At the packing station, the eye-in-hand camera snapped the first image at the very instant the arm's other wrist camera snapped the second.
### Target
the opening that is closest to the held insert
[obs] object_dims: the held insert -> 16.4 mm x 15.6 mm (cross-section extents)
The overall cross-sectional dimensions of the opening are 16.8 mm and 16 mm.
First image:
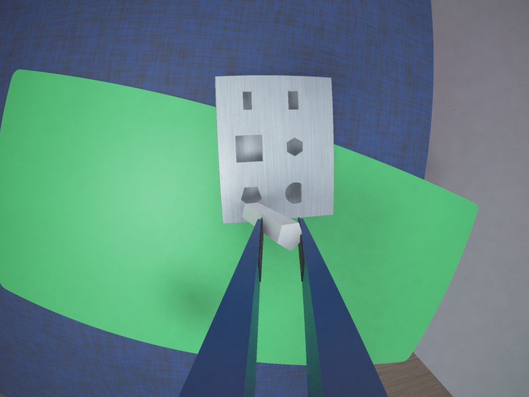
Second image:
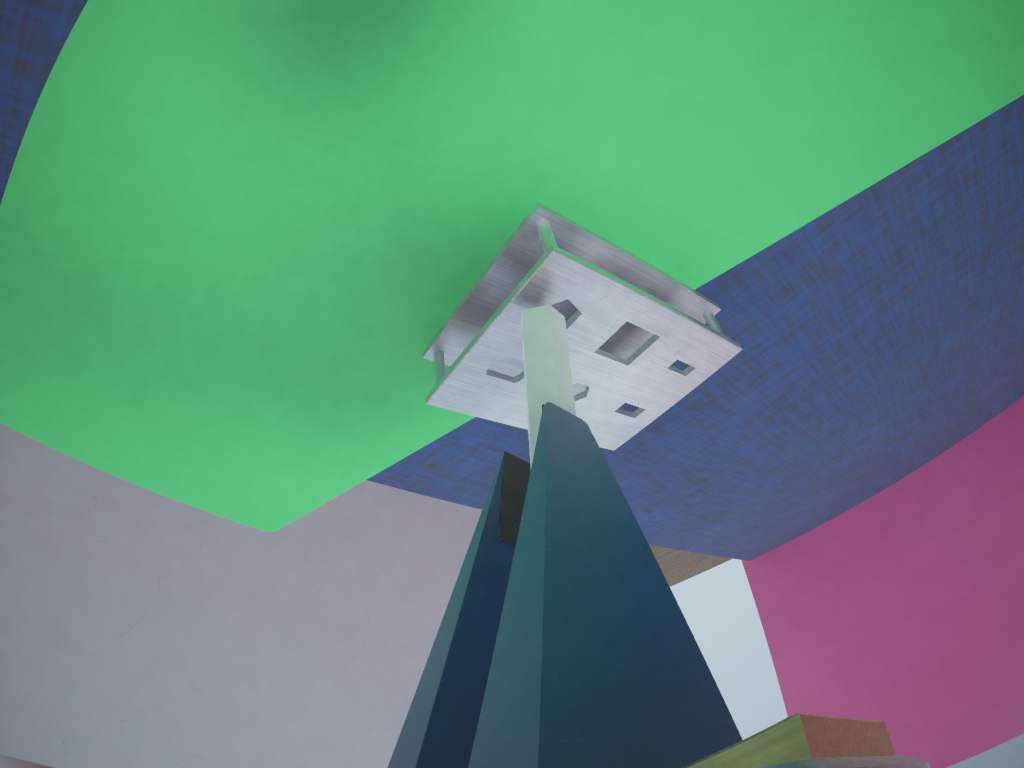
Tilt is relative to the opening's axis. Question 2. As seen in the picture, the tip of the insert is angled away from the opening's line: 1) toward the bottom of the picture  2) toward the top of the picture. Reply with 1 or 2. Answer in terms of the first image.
1
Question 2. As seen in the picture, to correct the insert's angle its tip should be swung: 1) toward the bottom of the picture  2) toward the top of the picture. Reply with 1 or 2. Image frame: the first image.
2
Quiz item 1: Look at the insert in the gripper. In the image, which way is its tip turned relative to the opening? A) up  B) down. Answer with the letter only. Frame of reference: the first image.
B
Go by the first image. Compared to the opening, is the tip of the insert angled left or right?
Left.
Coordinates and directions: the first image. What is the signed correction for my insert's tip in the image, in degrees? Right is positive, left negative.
12.4°
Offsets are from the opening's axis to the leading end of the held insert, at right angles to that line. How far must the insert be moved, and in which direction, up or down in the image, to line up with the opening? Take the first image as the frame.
11.2 mm up
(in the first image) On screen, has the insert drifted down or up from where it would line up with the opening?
Down
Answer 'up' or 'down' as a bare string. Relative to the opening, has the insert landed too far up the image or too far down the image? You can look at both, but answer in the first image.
down
